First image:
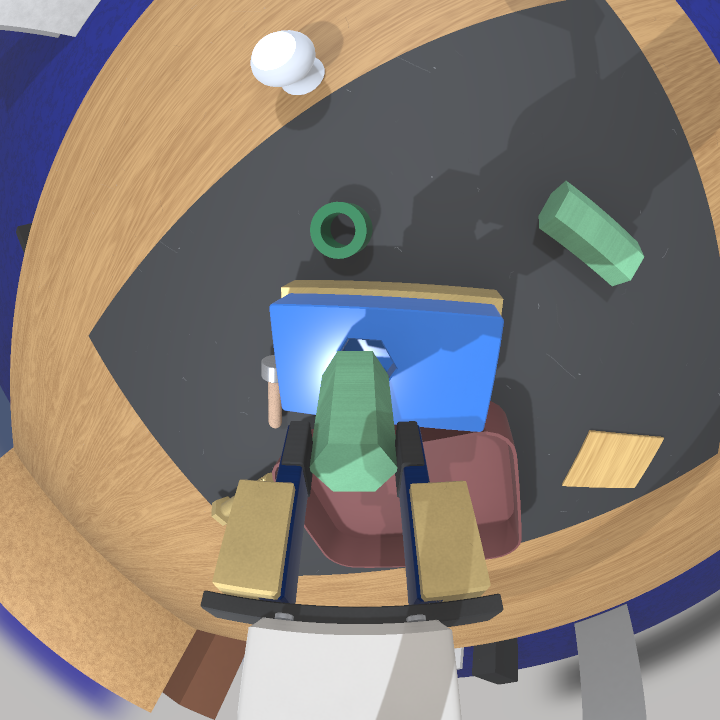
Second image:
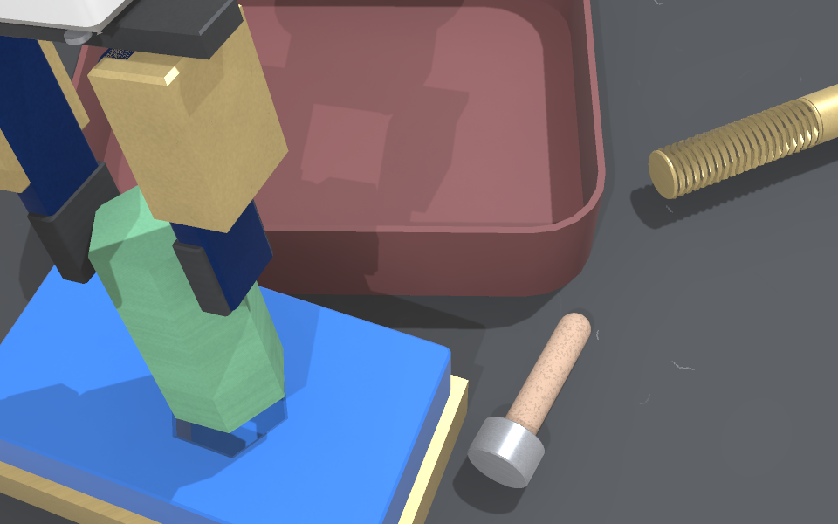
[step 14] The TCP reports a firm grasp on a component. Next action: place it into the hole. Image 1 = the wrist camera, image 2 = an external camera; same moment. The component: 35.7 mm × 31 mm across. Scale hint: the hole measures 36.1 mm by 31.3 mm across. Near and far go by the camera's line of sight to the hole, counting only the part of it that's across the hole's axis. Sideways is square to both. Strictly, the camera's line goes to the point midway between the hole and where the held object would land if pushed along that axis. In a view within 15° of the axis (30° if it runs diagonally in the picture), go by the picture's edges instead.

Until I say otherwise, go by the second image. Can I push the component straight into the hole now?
Not yet. Tilt the component's back end 3° right and 15° towards the camera, pivoting on its tip. Move the component 2.1 mm left and 1.7 mm away from the camera. Then guide it straight in.
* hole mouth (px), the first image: (364, 366)
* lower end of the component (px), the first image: (355, 375)
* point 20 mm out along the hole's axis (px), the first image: (356, 383)
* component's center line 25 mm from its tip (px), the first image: (354, 406)
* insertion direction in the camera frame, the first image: [0.21, -0.41, 0.88]
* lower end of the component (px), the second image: (230, 382)
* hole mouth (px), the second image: (228, 397)
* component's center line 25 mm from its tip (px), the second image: (203, 324)
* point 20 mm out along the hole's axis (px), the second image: (215, 366)
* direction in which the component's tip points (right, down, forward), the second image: [0.16, 0.70, 0.69]
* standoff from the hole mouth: 11.2 mm
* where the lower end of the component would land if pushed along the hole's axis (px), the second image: (237, 400)
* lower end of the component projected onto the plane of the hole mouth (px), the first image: (359, 366)
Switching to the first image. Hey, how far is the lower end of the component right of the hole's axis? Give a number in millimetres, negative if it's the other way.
-2.4
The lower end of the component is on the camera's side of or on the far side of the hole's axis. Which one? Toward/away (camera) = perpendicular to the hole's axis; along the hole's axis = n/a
far side
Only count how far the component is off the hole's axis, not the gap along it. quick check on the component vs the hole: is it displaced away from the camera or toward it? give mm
away from the camera, 1.3 mm
